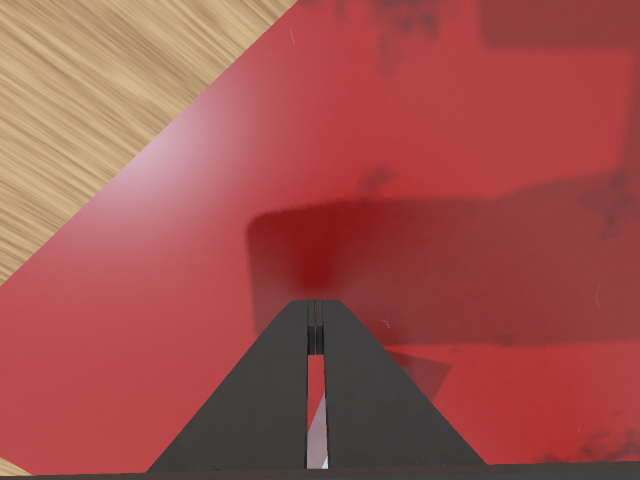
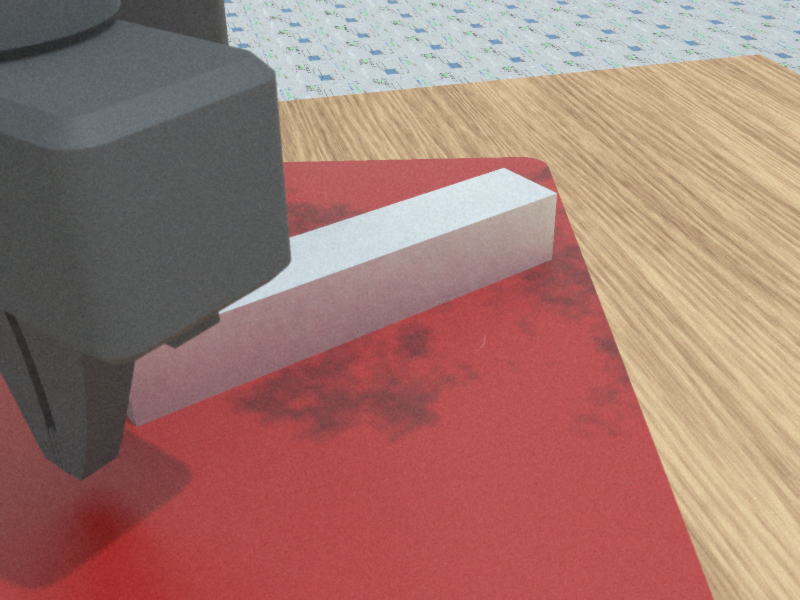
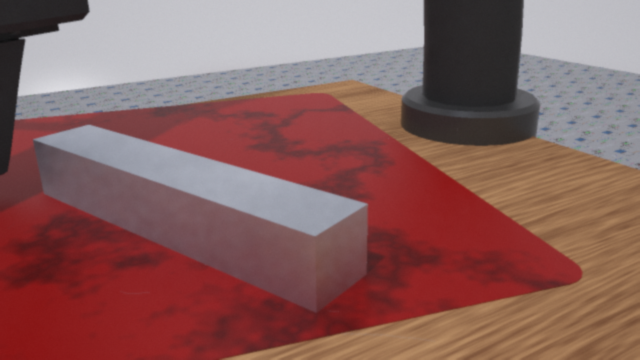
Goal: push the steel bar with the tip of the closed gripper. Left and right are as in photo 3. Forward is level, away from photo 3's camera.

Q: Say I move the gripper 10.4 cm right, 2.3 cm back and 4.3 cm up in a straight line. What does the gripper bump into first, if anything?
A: The steel bar
